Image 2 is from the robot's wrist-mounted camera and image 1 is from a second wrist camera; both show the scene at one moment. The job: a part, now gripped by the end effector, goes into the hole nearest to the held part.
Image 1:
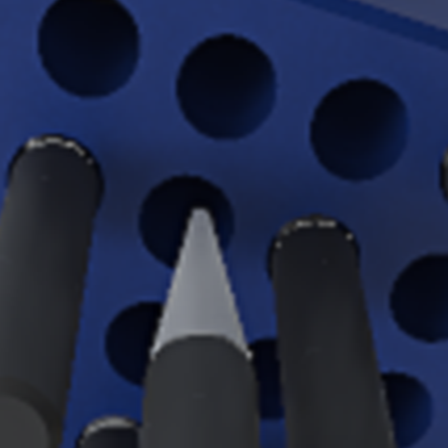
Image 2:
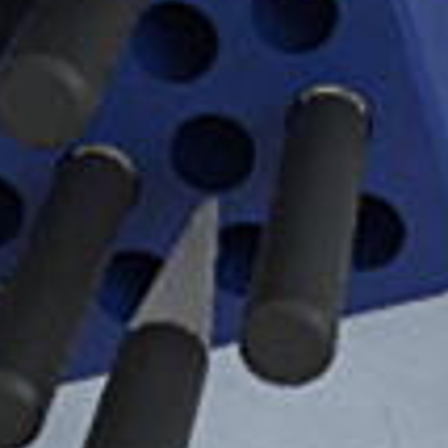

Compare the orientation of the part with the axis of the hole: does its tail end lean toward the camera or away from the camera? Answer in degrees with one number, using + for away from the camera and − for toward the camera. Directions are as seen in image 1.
0
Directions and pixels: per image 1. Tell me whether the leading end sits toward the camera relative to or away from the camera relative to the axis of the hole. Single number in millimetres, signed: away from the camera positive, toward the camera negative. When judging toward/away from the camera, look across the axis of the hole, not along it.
-3.0
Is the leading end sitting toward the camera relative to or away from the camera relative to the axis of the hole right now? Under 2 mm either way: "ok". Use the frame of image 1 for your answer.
toward
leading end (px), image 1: [200, 217]
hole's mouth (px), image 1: [186, 223]
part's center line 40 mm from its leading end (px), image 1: [200, 404]
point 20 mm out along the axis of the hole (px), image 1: [184, 302]
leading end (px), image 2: [209, 204]
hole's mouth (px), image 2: [212, 153]
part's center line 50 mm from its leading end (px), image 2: [140, 432]
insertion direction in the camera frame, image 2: [-0.01, -0.38, 0.92]
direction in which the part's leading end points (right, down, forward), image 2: [-0.01, -0.38, 0.92]
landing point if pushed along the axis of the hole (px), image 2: [217, 181]
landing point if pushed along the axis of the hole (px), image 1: [200, 193]
